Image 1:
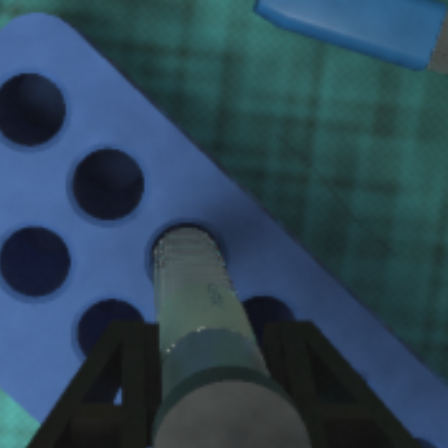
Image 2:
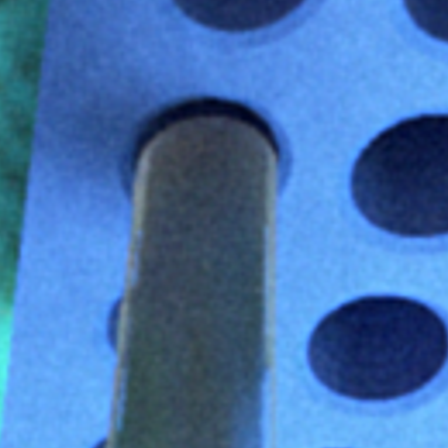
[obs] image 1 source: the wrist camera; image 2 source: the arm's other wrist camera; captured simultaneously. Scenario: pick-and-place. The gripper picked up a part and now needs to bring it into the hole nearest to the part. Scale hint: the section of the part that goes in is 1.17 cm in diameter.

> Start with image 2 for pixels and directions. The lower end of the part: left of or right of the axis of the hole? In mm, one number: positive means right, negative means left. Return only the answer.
0

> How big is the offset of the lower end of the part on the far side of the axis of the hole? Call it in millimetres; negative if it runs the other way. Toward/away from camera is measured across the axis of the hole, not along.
0
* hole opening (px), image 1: (186, 259)
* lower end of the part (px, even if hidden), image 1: (186, 261)
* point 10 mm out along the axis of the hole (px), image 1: (188, 269)
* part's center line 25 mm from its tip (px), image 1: (192, 288)
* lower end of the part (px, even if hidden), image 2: (206, 171)
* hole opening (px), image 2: (204, 166)
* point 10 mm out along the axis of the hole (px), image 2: (200, 226)
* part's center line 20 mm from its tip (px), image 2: (198, 300)
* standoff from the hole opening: 1 mm
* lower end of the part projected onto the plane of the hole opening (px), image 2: (206, 165)
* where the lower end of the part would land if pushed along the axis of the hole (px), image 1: (186, 260)
